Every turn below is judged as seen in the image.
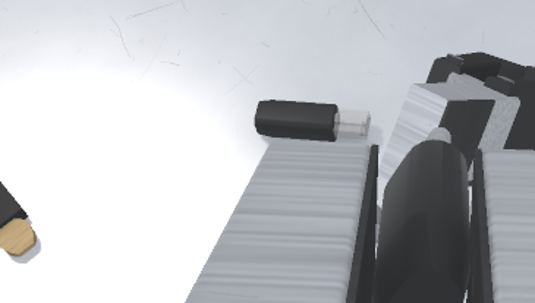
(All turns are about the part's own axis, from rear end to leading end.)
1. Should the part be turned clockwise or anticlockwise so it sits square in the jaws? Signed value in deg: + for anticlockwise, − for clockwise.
30
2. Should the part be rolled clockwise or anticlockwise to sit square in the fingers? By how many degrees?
anticlockwise, 30 degrees
